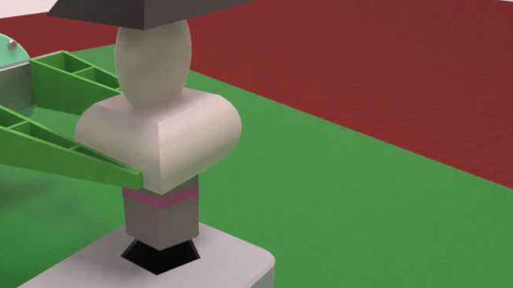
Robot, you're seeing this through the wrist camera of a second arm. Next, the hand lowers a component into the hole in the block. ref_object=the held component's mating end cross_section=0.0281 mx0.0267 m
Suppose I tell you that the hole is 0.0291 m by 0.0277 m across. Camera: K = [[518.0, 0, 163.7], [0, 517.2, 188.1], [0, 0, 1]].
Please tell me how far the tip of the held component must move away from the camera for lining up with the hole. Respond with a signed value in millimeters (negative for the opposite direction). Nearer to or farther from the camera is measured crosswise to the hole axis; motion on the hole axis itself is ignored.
-2.1

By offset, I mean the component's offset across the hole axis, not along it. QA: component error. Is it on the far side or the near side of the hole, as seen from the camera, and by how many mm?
Far side, 2.1 mm
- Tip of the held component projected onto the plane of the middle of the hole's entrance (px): (164, 246)

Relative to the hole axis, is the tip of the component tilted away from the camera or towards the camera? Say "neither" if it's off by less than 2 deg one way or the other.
neither
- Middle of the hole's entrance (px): (161, 249)

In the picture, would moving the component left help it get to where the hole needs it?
Yes

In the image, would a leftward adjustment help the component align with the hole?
Yes
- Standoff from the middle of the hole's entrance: 7.9 mm
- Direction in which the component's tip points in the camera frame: [0.04, 0.88, 0.48]
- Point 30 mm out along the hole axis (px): (157, 182)
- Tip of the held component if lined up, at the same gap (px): (160, 232)
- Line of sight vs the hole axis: 54.9 deg
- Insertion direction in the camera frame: [0.04, 0.88, 0.48]
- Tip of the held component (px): (163, 229)
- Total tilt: 0.1 deg
